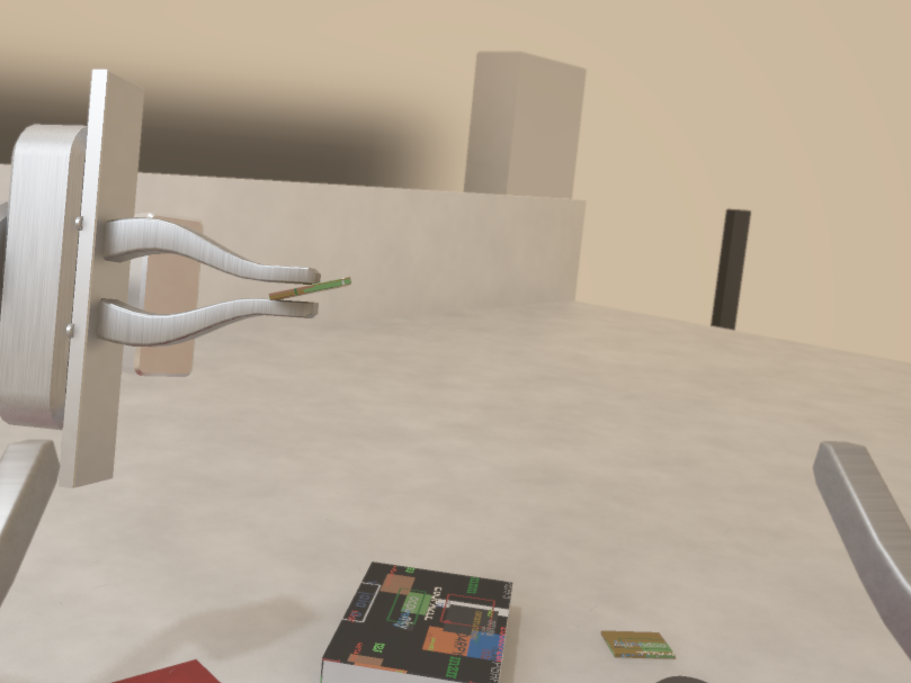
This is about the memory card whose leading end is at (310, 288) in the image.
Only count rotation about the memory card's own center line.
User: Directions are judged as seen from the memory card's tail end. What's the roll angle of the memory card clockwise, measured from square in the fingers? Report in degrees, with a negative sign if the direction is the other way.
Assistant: 16
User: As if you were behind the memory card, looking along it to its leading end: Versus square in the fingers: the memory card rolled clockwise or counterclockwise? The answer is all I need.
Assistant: Clockwise
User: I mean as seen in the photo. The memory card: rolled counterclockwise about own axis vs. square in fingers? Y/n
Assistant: Yes
